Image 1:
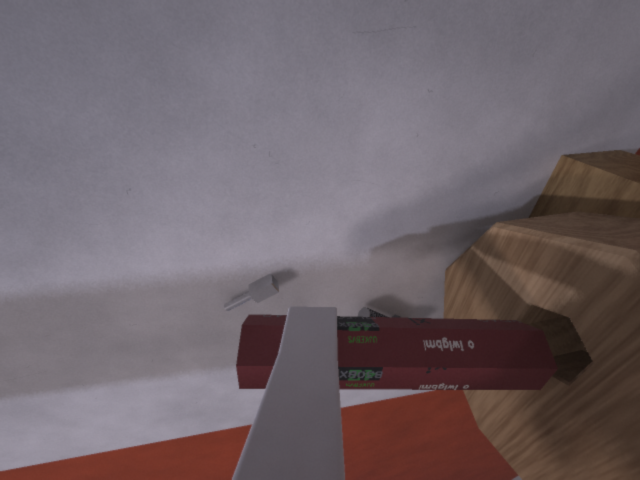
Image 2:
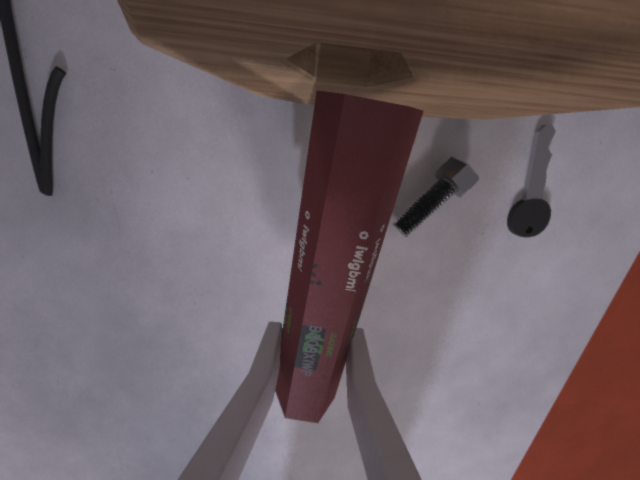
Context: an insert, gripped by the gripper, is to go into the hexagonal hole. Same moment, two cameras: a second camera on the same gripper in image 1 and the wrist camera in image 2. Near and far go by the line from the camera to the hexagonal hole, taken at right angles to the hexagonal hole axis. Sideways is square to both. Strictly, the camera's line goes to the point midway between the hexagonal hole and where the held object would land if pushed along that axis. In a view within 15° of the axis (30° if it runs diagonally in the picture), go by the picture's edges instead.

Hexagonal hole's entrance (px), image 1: (547, 341)
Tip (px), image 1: (527, 353)
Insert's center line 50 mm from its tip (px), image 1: (400, 351)
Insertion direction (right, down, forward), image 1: [0.98, -0.13, 0.17]
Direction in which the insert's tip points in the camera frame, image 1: [1.00, 0.04, 0.07]
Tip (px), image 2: (370, 100)
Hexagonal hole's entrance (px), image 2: (347, 69)
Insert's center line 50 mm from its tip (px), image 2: (330, 278)
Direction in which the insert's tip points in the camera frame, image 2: [0.17, -0.88, -0.45]
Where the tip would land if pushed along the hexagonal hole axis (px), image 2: (373, 72)
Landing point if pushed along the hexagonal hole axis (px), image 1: (539, 350)
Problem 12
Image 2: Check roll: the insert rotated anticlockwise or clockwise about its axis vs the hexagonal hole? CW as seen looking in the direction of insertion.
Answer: Anticlockwise
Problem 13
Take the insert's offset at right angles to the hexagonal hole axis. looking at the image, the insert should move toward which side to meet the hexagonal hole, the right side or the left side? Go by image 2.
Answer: the left side
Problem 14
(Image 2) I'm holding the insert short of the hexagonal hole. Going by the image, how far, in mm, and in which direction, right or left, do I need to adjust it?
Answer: 6 mm, left
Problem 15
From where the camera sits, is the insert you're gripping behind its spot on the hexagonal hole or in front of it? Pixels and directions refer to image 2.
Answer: Behind
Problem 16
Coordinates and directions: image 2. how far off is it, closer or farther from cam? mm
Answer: farther, 1 mm
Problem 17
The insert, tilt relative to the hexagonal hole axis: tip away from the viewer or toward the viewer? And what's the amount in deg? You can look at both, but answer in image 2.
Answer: Toward, 9 deg
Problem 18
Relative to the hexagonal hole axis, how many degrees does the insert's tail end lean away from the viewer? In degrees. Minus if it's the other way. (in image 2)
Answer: 9
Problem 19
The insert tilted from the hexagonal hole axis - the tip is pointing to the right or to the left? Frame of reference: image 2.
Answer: Right
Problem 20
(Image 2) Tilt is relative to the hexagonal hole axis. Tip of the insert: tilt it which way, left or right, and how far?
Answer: 6° to the left
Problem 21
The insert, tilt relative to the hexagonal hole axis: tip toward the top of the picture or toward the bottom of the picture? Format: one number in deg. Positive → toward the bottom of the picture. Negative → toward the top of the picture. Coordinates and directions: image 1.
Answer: 11
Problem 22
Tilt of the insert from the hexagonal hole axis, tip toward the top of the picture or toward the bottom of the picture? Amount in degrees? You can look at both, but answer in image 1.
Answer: Down, 11 deg
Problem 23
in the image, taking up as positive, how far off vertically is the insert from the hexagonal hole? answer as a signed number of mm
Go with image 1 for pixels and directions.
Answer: -2 mm
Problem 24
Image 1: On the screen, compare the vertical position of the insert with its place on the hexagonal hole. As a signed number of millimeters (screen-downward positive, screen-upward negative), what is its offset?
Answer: +2 mm
